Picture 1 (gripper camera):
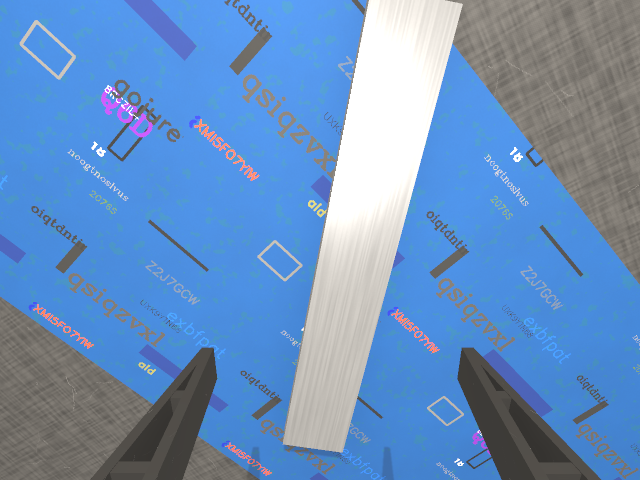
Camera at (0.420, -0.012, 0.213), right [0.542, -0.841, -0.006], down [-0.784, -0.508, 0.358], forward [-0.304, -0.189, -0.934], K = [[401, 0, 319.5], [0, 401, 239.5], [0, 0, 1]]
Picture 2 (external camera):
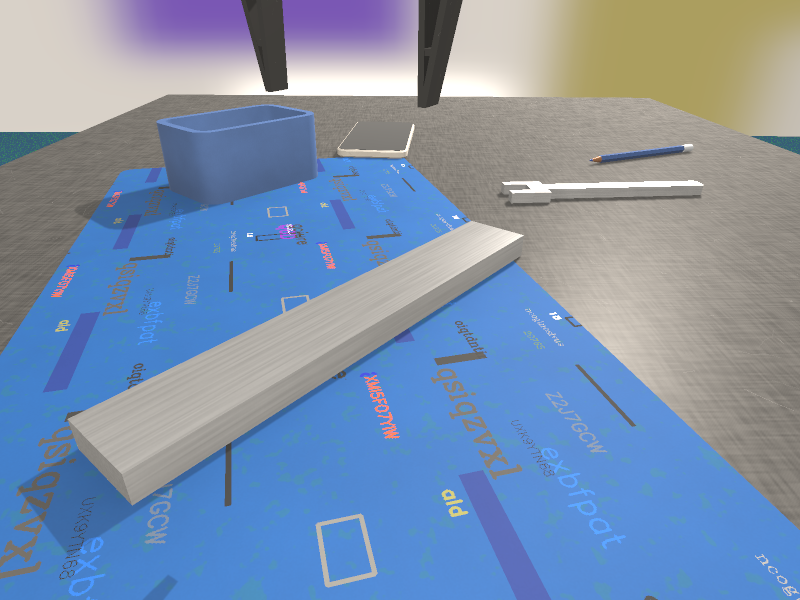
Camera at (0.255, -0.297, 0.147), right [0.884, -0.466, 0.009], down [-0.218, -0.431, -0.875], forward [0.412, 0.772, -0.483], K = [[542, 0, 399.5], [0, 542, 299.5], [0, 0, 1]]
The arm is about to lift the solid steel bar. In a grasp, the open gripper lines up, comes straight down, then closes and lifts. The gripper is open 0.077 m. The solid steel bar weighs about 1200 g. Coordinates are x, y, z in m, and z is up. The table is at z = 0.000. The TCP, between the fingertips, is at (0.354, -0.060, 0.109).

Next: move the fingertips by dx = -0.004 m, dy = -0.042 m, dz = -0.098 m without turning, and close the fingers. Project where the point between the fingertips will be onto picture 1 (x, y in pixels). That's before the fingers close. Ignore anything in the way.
(388, 289)

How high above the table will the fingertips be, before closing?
0.011 m

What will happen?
A finger hits the solid steel bar on the way in.

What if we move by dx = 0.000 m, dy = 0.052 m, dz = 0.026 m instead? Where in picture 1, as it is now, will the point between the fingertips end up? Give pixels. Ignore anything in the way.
(151, 334)

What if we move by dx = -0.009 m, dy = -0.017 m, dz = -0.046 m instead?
(354, 327)

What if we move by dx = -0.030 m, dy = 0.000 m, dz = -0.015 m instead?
(291, 392)
